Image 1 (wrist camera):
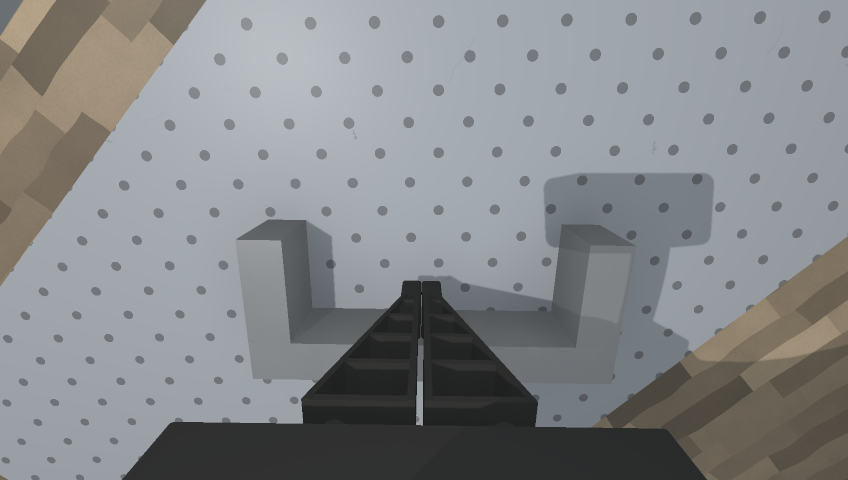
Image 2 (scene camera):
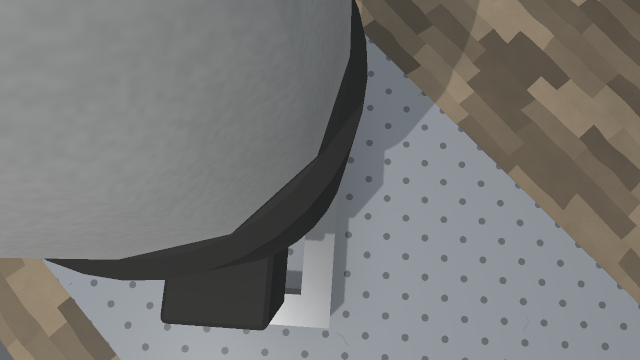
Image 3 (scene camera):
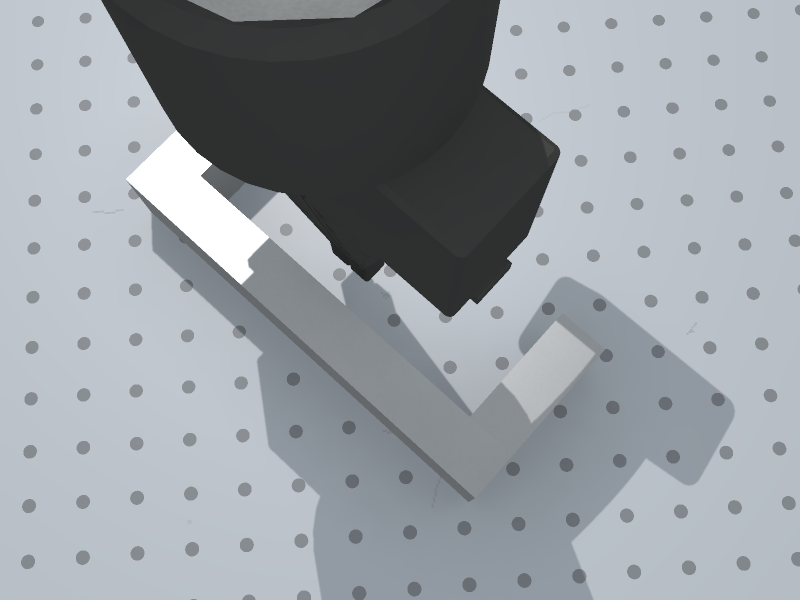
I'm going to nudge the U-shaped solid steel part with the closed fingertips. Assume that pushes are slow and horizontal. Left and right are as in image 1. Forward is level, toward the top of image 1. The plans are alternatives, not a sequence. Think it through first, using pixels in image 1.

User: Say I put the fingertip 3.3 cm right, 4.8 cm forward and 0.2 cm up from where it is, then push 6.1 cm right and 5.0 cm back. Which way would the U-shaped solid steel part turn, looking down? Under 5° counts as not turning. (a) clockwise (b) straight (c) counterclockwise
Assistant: Center of mass: (432, 320)
Path: (504, 182) to (637, 297)
Looking along the push, its line passes 6.6 cm left of the center of mass.
Pushing on the left turns it clockwise.
Answer: a

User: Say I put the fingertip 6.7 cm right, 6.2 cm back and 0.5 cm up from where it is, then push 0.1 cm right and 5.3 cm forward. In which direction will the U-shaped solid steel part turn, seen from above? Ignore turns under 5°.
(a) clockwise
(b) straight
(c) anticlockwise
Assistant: Center of mass: (432, 320)
Path: (562, 415) to (576, 313)
Looking along the push, its line passes 6.2 cm right of the center of mass.
Pushing on the right turns it counterclockwise.
Answer: c
